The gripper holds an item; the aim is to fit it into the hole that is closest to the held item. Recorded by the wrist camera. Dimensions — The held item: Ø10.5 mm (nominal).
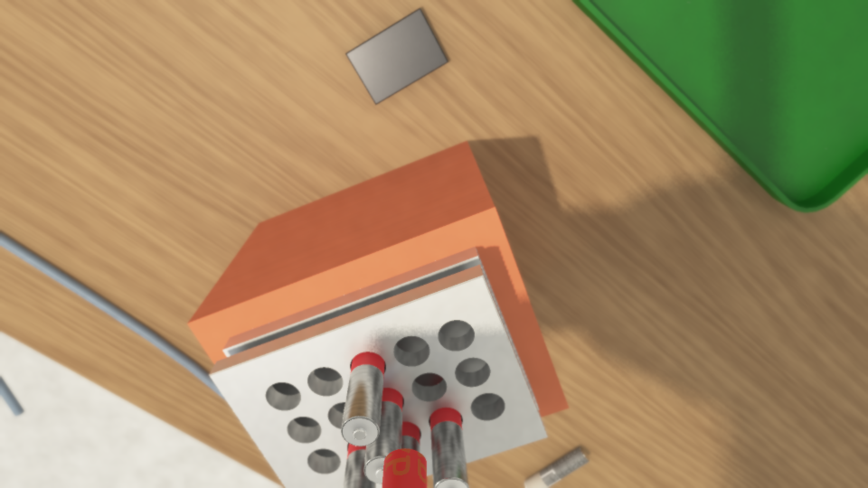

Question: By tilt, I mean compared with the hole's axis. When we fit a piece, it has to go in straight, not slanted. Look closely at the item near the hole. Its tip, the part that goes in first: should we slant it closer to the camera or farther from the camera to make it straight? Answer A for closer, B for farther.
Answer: B

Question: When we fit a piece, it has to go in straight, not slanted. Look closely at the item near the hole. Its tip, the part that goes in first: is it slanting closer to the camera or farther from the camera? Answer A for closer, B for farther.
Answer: A

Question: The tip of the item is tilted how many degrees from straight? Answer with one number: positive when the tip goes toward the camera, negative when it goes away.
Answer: +5°

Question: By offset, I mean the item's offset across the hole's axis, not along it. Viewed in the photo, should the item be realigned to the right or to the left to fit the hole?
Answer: Right

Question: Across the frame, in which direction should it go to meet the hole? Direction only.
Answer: right

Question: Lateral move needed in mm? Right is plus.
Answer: 2 mm

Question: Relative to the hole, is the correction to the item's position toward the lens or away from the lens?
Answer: Toward the lens
